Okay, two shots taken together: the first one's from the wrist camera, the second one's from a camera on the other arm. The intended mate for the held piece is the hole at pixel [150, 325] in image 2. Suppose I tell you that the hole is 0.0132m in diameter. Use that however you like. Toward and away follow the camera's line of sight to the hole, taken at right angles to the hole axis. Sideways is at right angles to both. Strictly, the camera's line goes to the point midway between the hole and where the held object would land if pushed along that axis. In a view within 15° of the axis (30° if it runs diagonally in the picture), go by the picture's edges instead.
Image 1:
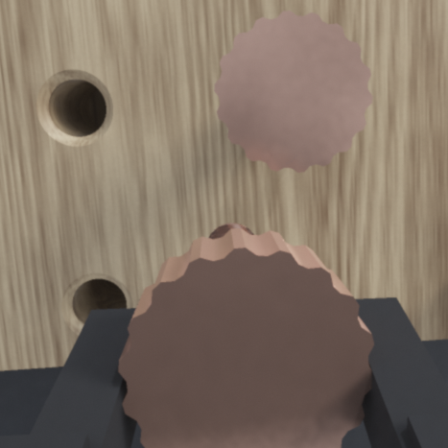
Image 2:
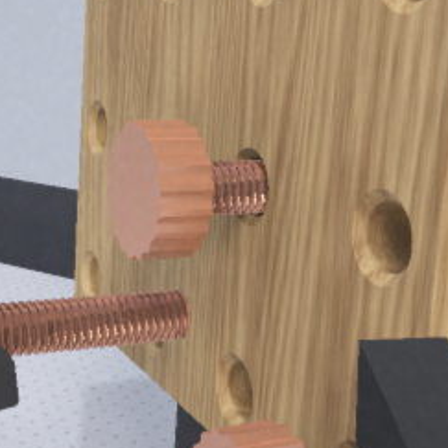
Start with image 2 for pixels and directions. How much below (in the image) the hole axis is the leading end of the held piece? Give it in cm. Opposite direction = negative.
-0.2
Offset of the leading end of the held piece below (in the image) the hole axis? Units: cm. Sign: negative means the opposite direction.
-0.2
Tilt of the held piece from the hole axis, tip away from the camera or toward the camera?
Away
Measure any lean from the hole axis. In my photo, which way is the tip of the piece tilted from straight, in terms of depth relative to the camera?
Away from the camera
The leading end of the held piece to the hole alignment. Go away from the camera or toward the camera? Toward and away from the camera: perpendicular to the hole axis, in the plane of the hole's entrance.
Away
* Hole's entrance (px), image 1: x=97, y=307
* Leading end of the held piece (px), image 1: x=231, y=247
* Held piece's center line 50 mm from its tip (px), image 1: x=243, y=327
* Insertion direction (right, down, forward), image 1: [-0.04, -0.17, 0.98]
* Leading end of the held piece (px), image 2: x=180, y=314
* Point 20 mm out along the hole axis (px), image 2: x=80, y=332
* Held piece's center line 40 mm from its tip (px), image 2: x=14, y=329
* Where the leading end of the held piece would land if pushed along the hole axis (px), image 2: x=210, y=311
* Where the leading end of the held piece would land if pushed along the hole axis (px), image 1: x=232, y=239
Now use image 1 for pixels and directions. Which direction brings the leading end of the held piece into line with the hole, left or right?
Left
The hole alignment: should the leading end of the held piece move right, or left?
Left
